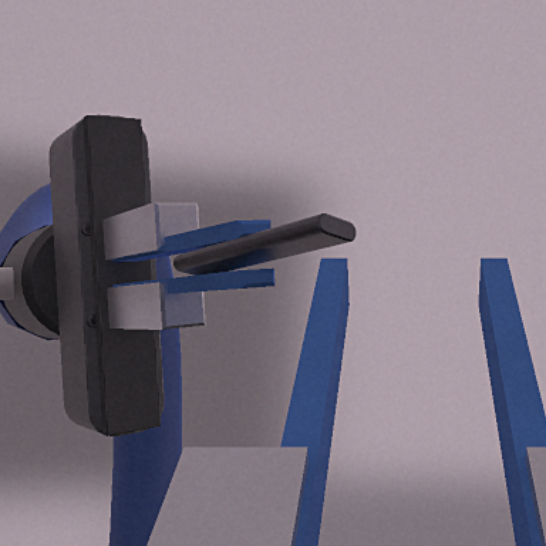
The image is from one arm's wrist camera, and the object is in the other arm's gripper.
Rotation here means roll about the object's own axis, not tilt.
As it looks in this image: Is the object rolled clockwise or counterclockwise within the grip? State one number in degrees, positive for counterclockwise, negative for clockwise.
-16
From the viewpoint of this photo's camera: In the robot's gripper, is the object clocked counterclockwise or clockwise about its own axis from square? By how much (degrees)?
16 degrees clockwise
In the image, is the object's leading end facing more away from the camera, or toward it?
toward
